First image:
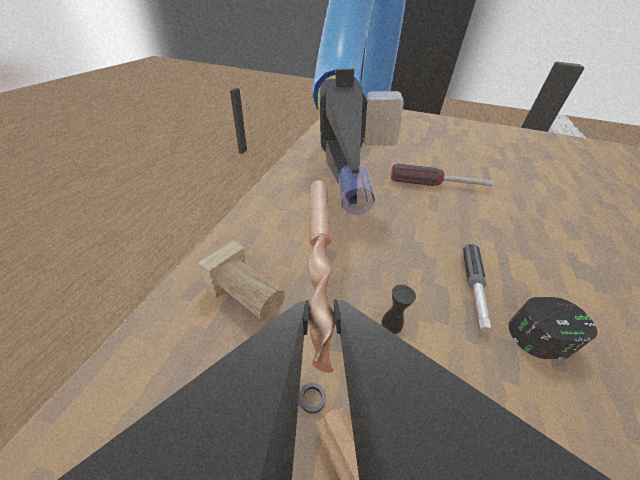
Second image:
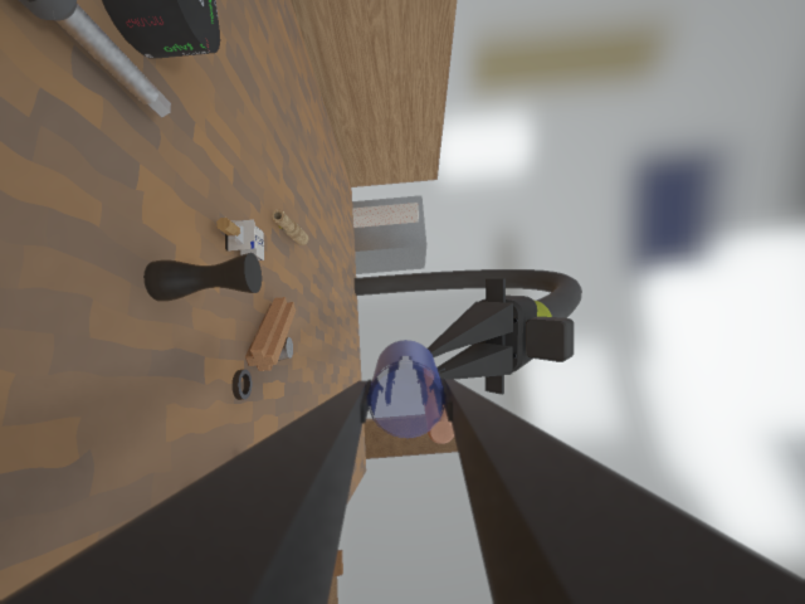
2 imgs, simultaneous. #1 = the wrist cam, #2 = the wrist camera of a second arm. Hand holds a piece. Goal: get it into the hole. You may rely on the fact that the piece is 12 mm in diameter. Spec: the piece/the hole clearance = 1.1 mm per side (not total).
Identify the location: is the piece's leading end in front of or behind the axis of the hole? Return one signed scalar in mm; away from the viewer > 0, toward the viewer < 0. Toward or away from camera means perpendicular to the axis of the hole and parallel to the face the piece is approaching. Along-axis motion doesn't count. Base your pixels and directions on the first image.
-18.4

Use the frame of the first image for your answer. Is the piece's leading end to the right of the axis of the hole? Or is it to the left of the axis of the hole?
left
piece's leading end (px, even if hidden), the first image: x=318, y=187
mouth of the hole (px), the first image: x=358, y=202
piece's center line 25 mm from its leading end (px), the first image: x=319, y=208
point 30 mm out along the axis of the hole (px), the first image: x=363, y=228
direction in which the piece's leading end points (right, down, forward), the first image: [-0.02, -0.67, 0.74]
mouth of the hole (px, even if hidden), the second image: x=405, y=368
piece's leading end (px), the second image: x=441, y=431
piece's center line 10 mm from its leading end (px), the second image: x=439, y=421
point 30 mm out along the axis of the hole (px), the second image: x=405, y=351
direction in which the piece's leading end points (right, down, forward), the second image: [0.00, 0.11, -0.99]
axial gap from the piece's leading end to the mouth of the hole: 2.4 mm
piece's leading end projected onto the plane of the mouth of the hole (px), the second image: x=442, y=434
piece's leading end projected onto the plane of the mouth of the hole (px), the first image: x=318, y=185
